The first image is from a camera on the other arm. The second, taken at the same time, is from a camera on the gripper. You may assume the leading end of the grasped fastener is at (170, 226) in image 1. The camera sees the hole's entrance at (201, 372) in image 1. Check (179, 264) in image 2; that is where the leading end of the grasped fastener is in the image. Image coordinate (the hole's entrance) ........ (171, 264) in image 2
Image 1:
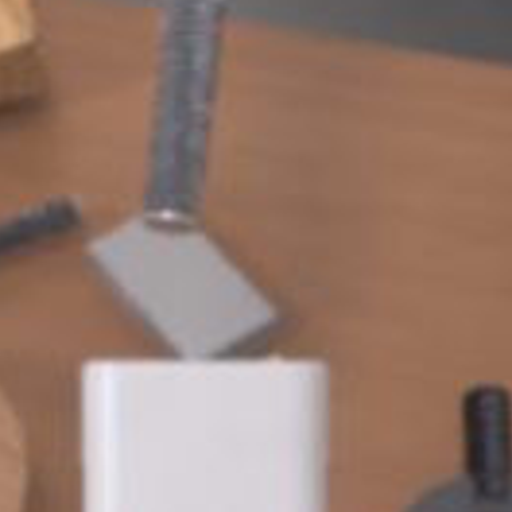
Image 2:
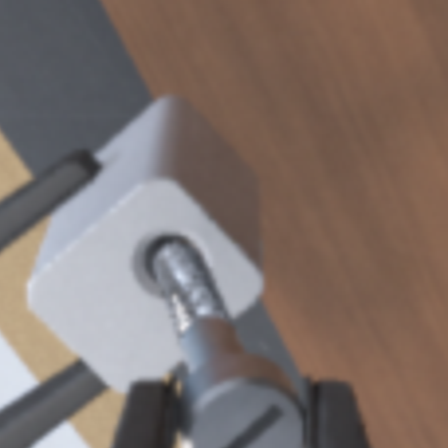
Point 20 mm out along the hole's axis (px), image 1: (201, 209)
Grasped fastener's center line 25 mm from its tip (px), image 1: (192, 35)
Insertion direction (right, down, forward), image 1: [0.00, 0.99, 0.11]
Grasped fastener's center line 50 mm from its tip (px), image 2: (237, 412)
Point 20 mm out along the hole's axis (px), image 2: (165, 312)
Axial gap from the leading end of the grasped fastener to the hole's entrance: 18.9 mm
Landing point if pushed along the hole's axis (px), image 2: (184, 221)
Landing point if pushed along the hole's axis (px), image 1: (170, 375)
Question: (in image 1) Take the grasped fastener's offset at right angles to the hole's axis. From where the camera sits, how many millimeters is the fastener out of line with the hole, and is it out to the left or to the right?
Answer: 4.0 mm, to the left
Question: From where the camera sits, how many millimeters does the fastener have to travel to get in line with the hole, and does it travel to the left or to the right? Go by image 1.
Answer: 4.0 mm, to the right
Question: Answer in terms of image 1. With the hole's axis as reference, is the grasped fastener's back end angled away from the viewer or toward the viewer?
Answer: Away
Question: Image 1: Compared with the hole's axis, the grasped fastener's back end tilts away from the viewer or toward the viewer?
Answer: Away
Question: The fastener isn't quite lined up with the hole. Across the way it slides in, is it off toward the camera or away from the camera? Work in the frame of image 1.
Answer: away
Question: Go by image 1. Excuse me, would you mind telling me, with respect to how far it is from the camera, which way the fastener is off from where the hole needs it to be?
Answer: Too far from the camera
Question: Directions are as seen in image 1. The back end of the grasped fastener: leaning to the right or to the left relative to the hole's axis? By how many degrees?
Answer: Right, 7 degrees
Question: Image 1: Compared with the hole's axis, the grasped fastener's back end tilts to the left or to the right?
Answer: Right
